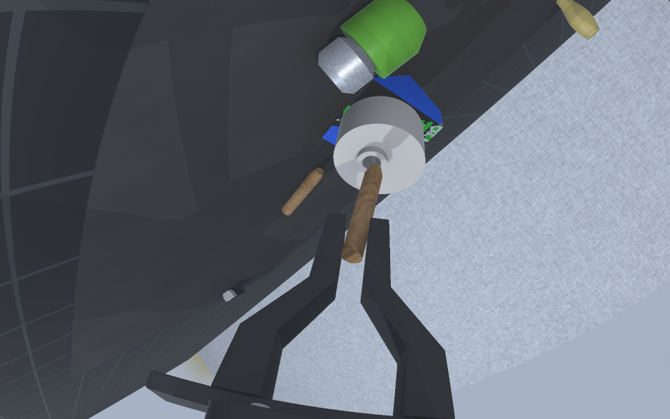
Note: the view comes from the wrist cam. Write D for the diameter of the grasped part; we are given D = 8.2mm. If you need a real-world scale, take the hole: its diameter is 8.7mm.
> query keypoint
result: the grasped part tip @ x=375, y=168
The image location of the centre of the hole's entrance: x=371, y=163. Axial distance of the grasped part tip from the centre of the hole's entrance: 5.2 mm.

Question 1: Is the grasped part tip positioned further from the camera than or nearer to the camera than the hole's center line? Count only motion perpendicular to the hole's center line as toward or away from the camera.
Nearer
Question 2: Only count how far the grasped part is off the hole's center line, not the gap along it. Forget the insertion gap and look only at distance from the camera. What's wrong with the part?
Too close to the camera.
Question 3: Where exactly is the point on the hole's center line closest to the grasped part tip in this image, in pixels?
x=371, y=170
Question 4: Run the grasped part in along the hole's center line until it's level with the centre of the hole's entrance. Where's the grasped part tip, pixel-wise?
x=376, y=161
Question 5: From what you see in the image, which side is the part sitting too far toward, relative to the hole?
The right
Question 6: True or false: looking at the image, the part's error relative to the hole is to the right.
True
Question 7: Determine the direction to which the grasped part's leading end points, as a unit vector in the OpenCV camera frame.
[0.25, -0.72, 0.65]
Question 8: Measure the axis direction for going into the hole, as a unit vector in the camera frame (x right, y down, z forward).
[0.14, -0.74, 0.66]
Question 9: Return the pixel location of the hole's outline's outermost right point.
x=380, y=164
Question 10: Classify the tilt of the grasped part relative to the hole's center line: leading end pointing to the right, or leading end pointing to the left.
Right
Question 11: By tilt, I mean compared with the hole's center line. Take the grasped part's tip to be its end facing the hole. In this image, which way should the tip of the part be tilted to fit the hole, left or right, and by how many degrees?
Left, 6 degrees
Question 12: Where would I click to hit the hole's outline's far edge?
x=371, y=170
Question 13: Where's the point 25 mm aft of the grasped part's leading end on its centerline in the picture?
x=364, y=207
